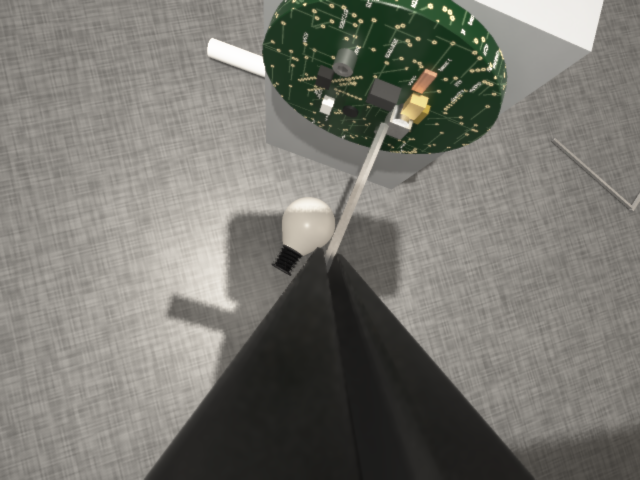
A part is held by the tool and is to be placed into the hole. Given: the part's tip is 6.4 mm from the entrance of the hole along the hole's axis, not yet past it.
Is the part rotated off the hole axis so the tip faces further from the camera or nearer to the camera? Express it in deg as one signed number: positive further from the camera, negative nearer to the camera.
+2.5
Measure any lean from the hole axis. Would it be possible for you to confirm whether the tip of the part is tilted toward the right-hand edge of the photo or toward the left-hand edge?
It is tilted toward the right-hand edge.
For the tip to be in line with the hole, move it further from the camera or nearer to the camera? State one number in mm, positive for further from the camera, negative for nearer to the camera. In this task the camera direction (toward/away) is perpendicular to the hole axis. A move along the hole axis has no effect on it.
-12.4
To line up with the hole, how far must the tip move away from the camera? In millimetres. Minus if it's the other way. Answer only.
-12.4
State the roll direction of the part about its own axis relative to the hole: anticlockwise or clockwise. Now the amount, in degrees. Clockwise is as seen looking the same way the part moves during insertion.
Can't tell exactly from this view: probably between 7.0° clockwise and 29.0° anticlockwise. I'd look again from closer, or from another side.
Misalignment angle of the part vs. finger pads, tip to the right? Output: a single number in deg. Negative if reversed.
+6.3
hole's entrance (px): (342, 69)
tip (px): (384, 125)
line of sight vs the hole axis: 57.3°
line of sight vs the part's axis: 59.7°
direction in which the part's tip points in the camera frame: [0.39, -0.90, 0.18]
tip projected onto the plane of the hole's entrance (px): (389, 108)
